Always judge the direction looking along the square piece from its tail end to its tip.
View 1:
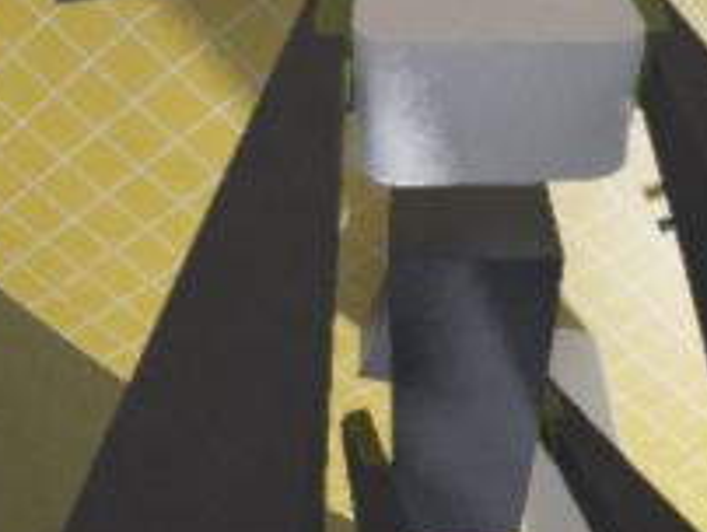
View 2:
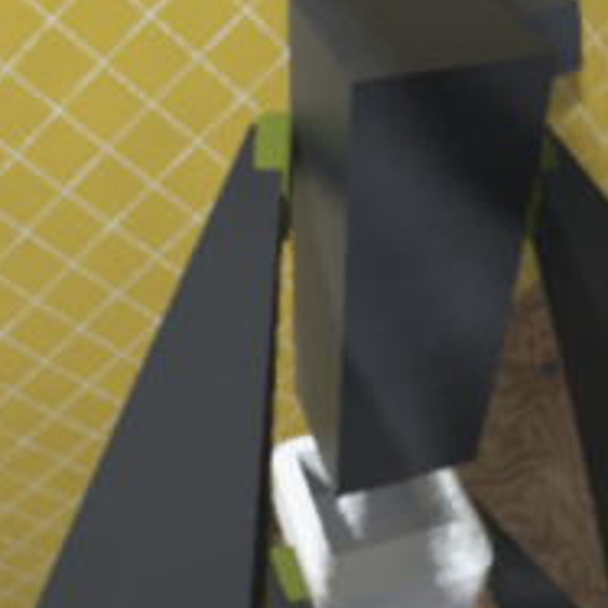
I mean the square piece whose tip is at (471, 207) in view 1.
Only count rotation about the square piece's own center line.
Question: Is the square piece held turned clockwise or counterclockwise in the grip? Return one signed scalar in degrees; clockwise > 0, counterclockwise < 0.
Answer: -17
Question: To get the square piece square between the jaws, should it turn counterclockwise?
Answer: No
